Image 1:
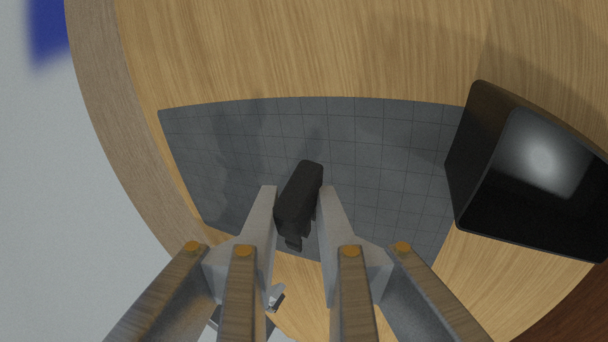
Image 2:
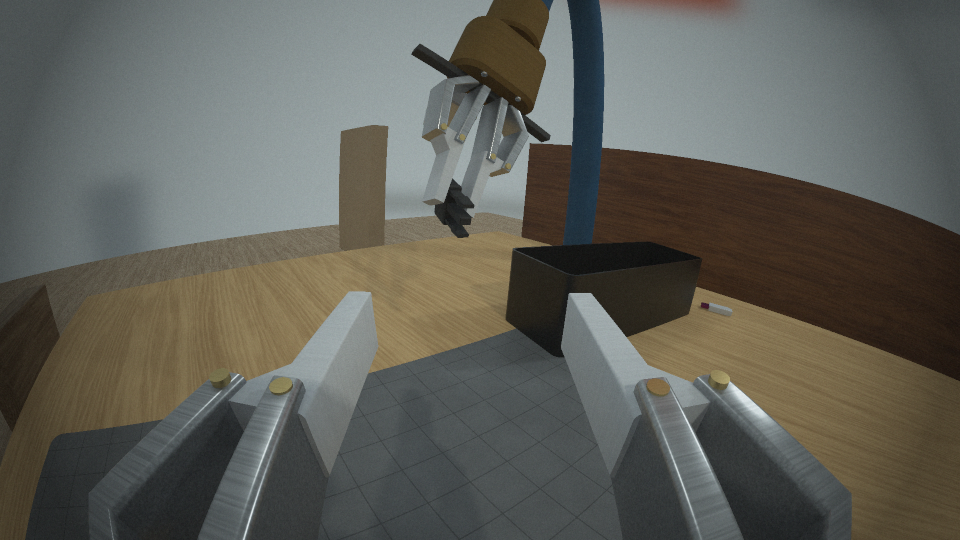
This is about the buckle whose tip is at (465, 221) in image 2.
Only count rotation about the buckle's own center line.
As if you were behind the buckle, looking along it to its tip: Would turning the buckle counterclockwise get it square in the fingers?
yes
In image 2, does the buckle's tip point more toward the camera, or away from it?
toward
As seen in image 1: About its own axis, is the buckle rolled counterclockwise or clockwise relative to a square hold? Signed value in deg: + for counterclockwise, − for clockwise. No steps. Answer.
-24.1
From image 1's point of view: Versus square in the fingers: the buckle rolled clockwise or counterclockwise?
clockwise
